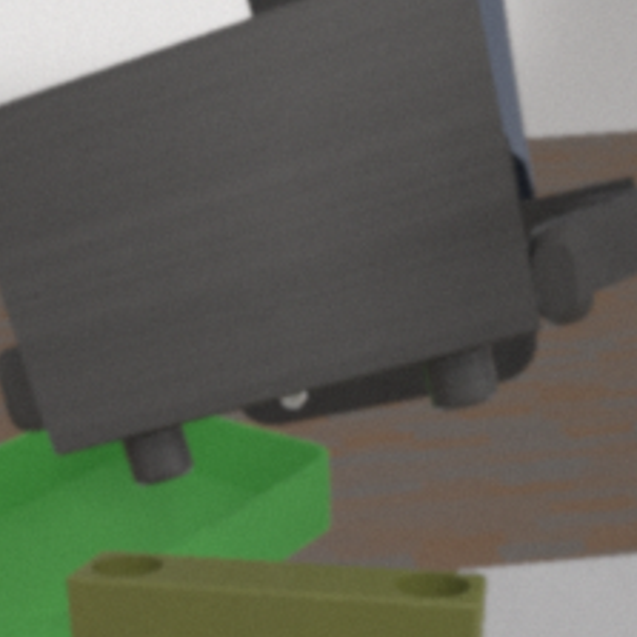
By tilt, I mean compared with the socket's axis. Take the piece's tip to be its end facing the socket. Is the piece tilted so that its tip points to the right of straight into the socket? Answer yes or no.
yes
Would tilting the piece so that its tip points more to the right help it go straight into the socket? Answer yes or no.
no
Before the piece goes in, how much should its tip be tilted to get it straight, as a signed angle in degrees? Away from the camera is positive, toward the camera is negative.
+3°
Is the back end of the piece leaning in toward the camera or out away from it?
away
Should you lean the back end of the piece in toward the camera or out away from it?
toward
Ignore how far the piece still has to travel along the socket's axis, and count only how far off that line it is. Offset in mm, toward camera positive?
-5.7 mm
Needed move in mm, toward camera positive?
5.7 mm
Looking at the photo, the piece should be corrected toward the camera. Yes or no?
Yes
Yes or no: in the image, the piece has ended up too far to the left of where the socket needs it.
No
